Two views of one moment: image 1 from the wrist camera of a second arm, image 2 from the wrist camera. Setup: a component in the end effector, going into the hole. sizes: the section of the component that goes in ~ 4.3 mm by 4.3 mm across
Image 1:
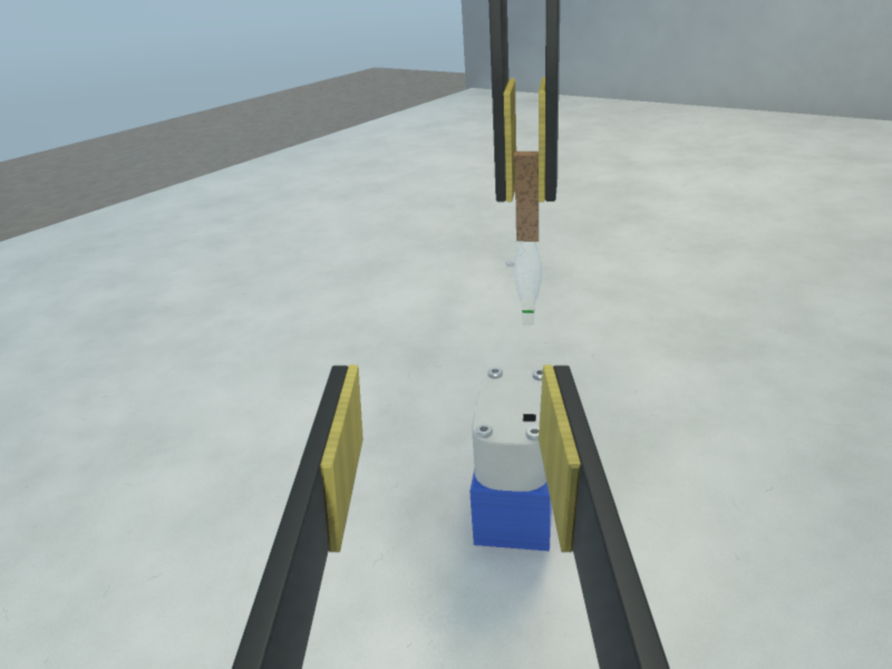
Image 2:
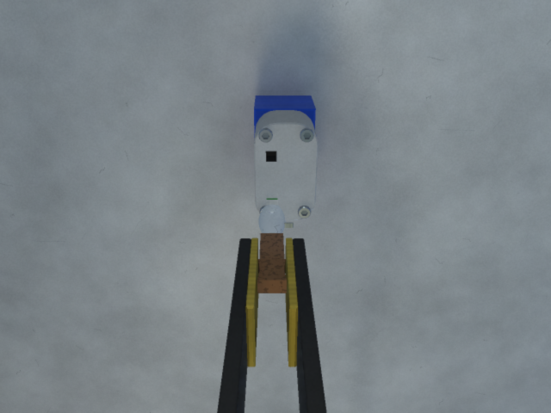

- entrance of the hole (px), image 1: (529, 417)
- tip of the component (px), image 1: (528, 322)
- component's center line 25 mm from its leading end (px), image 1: (527, 259)
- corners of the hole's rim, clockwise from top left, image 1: (523, 413), (536, 414), (535, 422), (522, 421)
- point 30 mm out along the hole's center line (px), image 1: (528, 351)
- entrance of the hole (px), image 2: (271, 156)
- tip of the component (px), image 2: (271, 198)
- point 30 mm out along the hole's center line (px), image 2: (271, 181)
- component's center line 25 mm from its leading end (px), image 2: (271, 226)
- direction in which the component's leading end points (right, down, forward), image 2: [0.00, -0.42, 0.91]
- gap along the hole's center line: 40.4 mm
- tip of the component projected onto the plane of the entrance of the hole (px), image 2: (271, 162)
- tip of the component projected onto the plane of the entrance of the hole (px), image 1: (529, 413)
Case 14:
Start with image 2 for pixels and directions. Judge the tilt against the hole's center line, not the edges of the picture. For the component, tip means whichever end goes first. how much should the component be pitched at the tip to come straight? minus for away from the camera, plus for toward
+2°
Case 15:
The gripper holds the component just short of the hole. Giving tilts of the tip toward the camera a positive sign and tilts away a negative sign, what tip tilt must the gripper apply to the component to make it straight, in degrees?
+2°
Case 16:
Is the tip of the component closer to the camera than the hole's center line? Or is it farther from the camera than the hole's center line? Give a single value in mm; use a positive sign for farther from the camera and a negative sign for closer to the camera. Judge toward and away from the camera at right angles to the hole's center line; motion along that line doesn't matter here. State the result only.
2.8
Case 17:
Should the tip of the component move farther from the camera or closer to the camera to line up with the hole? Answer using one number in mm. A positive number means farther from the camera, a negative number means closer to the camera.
-2.8
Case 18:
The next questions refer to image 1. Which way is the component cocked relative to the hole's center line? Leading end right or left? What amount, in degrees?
0°
